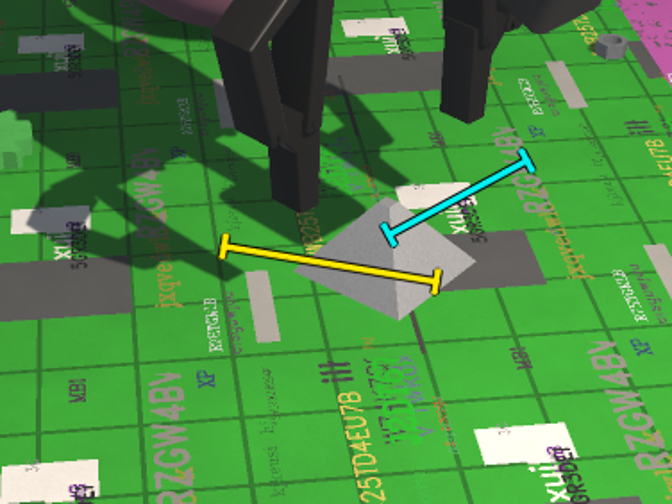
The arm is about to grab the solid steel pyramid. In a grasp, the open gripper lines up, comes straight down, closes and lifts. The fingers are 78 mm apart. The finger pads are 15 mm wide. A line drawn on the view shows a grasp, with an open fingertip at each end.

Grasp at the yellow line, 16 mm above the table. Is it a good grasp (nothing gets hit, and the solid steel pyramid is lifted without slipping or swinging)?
No
